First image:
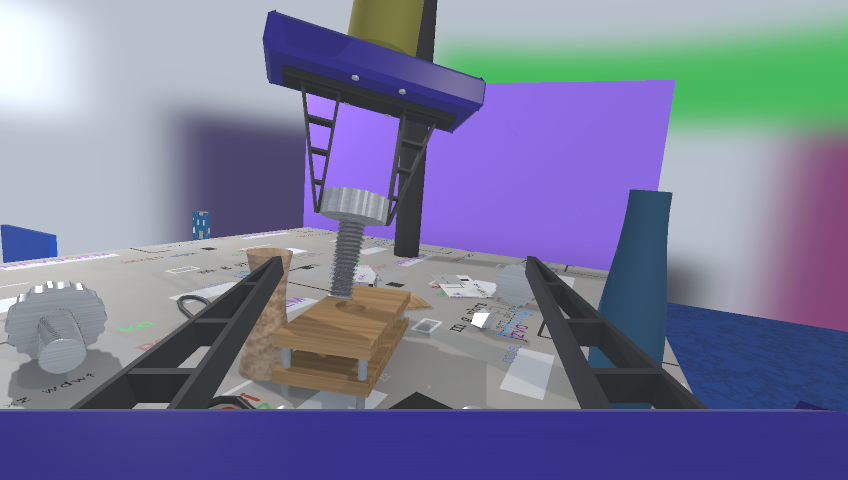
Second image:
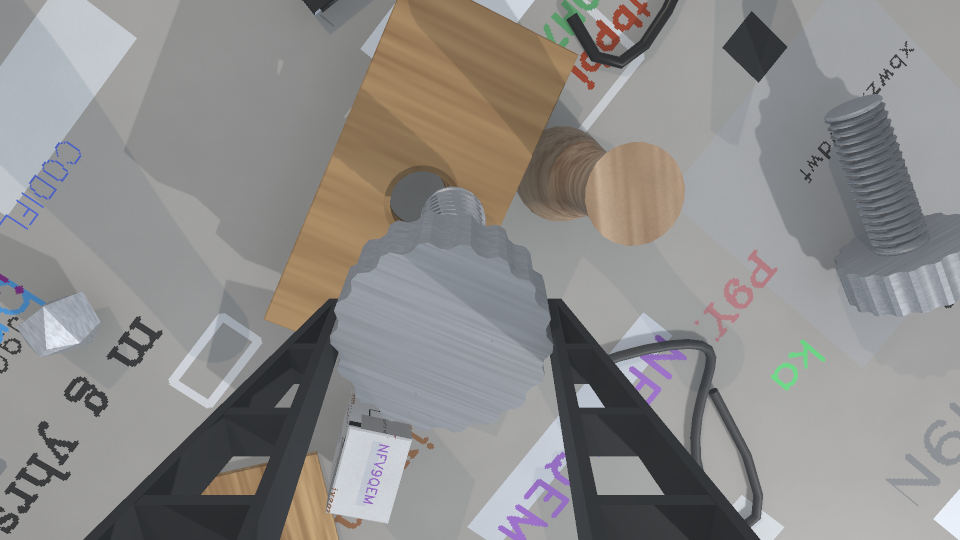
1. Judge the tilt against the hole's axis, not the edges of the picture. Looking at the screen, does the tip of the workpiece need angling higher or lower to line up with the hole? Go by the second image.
Lower
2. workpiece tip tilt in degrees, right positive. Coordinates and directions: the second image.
8
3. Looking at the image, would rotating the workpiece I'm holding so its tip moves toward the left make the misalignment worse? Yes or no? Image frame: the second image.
No
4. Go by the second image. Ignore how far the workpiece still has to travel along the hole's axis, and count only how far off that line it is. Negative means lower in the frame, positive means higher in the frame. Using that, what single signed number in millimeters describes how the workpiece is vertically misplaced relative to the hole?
-3.1 mm
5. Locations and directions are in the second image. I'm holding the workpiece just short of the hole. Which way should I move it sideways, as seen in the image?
Left.
